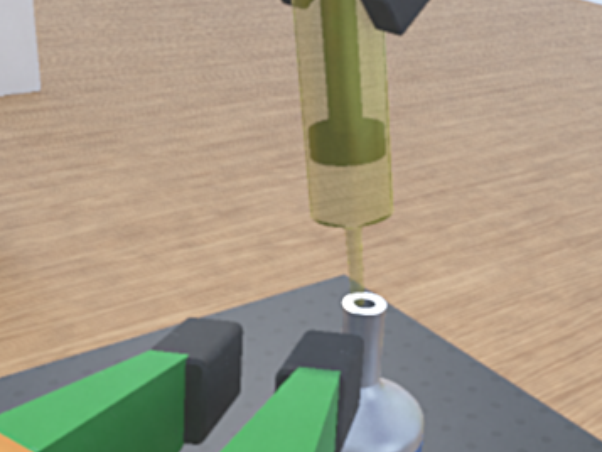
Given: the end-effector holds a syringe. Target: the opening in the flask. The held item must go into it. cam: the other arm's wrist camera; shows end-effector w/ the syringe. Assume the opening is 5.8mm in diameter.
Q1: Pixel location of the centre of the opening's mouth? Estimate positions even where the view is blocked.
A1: (364, 303)

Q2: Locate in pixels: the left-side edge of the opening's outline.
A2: (352, 302)

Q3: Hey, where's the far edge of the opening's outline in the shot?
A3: (365, 297)

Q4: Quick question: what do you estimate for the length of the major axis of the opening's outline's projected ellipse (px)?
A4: 25 px

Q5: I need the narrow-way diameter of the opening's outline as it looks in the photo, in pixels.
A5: 12 px

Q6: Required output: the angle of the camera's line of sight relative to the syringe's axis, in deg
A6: 63°

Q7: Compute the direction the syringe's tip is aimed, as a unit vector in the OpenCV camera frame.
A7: [0.04, 0.91, 0.42]

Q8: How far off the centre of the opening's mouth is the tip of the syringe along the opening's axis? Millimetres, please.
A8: 1.6 mm

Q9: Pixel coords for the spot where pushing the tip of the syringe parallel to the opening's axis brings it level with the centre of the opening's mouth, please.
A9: (357, 309)

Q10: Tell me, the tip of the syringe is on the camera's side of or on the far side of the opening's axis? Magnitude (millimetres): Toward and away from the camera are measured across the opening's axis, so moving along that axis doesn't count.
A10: camera's side, 3.1 mm

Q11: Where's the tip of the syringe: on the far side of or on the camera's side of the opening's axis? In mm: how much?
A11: camera's side, 3.1 mm

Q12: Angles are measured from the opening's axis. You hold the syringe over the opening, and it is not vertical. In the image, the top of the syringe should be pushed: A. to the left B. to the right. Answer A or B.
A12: B

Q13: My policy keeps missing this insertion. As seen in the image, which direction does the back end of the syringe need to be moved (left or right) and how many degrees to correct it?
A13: Right, 7 degrees

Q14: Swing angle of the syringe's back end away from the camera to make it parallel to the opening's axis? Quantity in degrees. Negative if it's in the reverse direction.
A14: -2
